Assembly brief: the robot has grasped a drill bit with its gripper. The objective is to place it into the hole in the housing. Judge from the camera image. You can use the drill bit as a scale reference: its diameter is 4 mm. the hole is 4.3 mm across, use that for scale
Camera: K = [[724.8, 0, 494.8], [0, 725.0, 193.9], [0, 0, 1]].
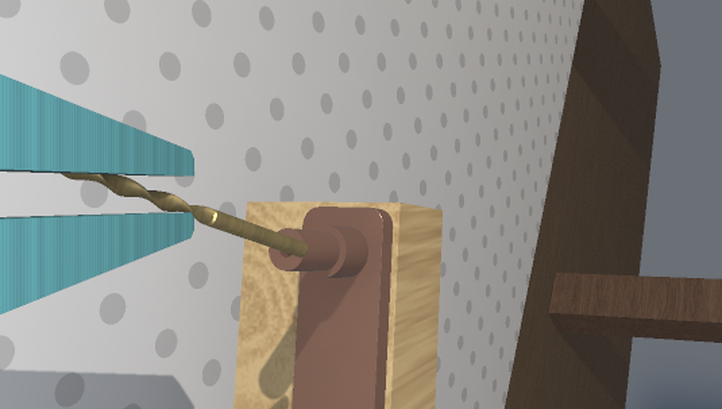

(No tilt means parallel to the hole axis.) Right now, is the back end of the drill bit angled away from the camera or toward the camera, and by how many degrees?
Away from the camera, 12.6 degrees

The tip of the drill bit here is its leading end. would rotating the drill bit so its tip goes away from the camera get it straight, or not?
yes

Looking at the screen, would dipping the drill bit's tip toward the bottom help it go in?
No

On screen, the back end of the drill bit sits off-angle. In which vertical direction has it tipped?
Up

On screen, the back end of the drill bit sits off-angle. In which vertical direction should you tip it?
Down

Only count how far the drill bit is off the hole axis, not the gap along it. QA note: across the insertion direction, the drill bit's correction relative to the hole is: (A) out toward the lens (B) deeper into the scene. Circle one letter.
B
